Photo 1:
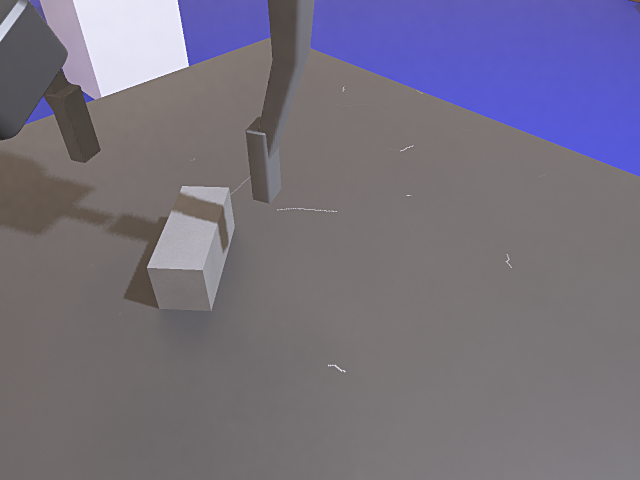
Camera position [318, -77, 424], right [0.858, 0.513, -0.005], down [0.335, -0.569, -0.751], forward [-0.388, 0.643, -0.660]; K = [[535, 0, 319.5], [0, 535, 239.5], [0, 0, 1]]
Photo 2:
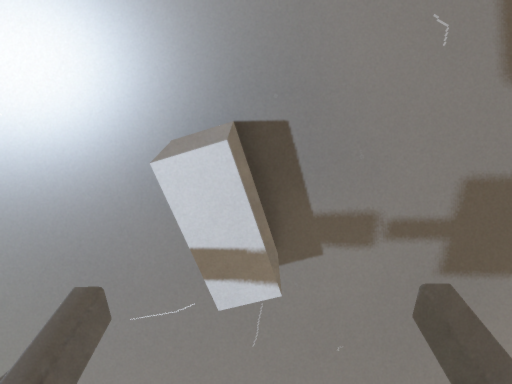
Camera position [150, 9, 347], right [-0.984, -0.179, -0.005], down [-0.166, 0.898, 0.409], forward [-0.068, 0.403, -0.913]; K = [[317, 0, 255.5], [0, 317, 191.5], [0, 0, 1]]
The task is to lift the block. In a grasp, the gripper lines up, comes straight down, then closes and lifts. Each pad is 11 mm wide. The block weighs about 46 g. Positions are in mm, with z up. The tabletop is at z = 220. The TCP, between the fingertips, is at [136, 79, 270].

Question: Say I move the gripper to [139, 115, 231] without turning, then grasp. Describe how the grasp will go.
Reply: The fingers miss it, and close on air.

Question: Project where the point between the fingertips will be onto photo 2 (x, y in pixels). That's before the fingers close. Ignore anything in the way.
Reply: [238, 298]

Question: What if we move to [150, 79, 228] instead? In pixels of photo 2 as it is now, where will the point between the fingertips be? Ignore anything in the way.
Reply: [227, 227]

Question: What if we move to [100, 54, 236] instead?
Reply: [364, 201]
